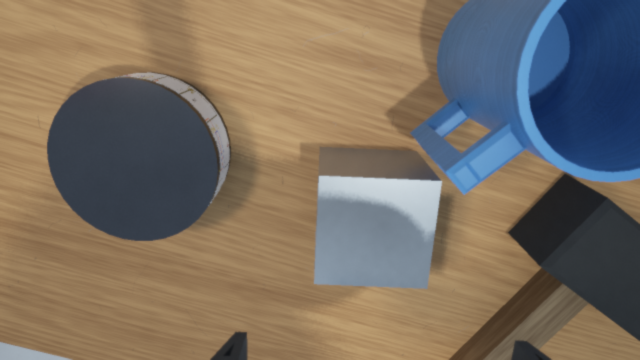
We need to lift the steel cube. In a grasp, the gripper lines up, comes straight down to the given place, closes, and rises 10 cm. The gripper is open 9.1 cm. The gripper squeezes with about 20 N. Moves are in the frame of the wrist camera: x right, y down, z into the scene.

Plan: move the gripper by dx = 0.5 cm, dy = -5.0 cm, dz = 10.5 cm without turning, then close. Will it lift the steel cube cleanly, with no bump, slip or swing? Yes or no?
Yes

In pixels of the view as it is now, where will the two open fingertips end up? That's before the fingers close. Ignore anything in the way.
[285, 196] and [441, 201]

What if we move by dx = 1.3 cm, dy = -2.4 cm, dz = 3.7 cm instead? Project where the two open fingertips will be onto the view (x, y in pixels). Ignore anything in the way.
[292, 262] and [505, 269]

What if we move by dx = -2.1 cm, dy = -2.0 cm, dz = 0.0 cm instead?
[185, 294] and [449, 303]
